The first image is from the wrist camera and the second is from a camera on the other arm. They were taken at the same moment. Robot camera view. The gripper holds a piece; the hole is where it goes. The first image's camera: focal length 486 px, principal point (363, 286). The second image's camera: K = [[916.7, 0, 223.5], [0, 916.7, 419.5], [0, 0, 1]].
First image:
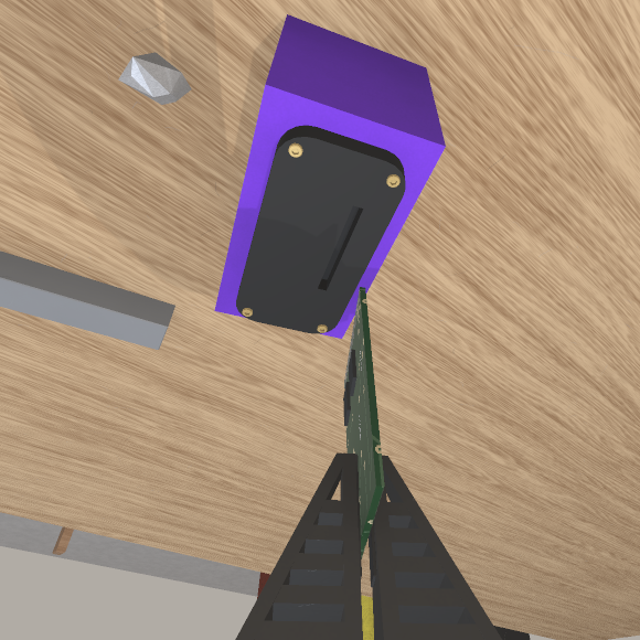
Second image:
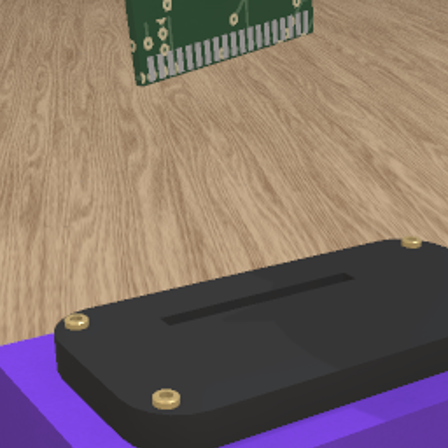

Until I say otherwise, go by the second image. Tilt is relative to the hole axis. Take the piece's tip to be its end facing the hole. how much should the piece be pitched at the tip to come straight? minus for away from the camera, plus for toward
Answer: +3°
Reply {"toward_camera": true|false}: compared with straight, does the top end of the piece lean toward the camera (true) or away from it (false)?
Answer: {"toward_camera": true}
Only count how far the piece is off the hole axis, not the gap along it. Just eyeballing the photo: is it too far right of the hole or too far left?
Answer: It's too far left.
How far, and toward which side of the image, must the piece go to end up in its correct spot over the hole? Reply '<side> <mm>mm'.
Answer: right 6.6mm
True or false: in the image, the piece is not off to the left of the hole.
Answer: False
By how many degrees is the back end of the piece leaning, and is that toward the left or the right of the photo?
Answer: 5°, toward the left.
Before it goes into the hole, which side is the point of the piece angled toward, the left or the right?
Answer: It's angled toward the right.
